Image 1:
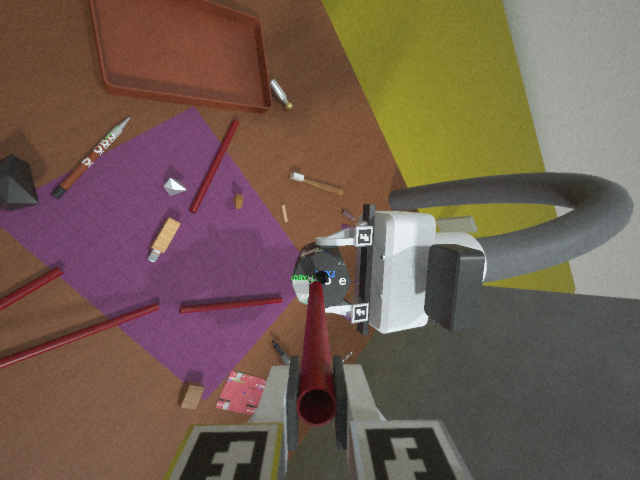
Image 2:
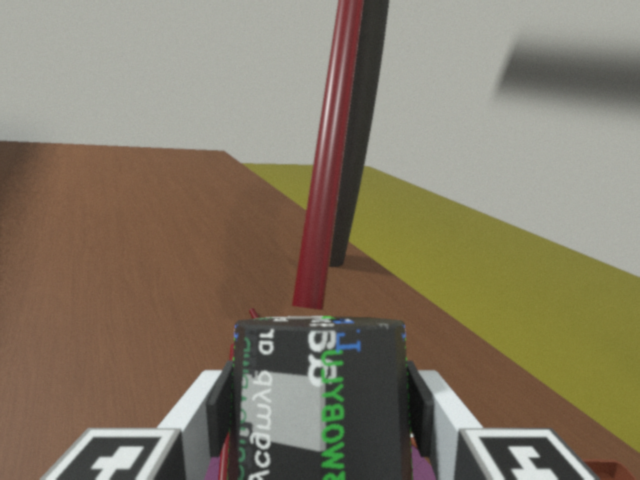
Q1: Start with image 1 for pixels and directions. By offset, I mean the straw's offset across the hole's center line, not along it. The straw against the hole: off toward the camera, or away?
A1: away
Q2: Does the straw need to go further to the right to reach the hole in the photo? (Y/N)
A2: Y
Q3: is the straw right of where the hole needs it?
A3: no
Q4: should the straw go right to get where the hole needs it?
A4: yes
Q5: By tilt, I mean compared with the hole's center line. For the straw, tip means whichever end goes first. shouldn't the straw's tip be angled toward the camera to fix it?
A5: yes
